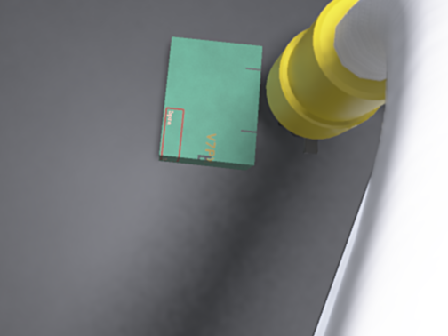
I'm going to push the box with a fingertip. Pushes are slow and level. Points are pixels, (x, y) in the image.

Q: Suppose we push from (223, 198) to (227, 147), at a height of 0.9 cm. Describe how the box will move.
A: It slides, and turns counterclockwise by about 10° (seen from above).
